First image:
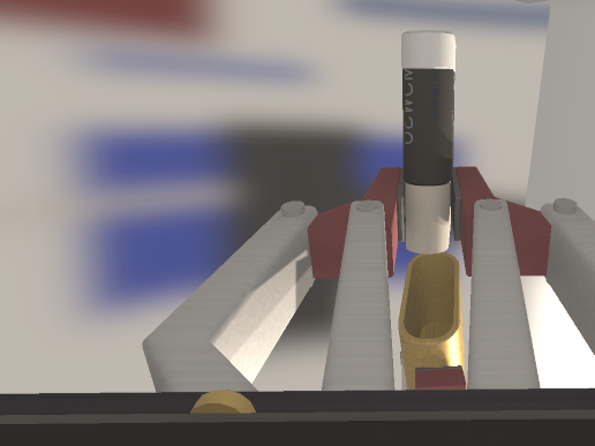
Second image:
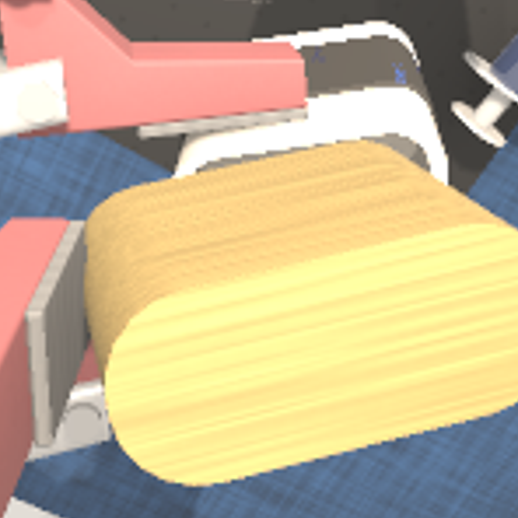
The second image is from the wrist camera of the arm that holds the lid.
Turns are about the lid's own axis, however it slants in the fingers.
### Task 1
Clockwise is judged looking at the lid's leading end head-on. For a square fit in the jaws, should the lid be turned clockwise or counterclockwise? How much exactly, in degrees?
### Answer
Counterclockwise, 9°
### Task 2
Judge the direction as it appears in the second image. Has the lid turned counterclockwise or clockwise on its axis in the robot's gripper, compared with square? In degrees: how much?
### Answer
Counterclockwise, 9°
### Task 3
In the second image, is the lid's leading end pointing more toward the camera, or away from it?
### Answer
Away
